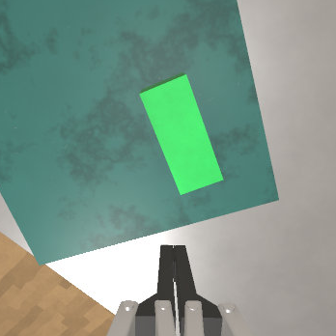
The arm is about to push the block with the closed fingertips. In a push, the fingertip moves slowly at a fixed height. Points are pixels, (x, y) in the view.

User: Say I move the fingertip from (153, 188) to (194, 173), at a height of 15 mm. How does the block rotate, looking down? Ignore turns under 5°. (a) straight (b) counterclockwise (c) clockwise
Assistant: b
